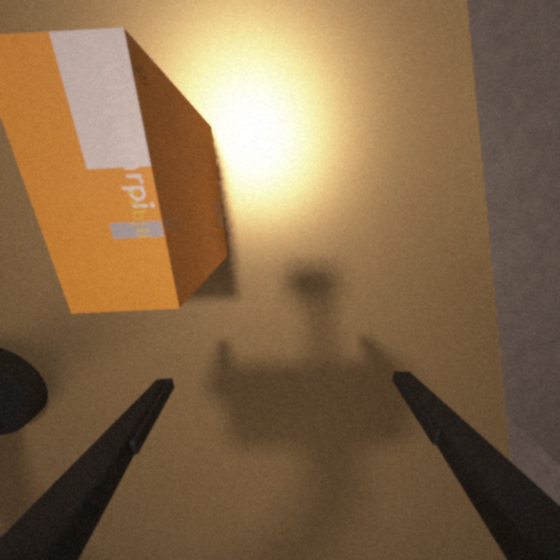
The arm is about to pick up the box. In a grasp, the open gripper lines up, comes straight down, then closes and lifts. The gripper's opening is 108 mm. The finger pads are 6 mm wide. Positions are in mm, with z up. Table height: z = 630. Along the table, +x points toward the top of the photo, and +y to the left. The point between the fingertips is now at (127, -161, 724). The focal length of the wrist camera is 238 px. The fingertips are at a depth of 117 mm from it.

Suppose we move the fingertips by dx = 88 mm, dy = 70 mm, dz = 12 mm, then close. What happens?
The fingers miss it, and close on air.

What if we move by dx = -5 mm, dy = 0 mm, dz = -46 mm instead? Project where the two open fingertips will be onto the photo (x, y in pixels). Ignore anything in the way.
(202, 339) and (360, 335)

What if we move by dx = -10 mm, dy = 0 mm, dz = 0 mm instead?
(176, 398) and (389, 392)
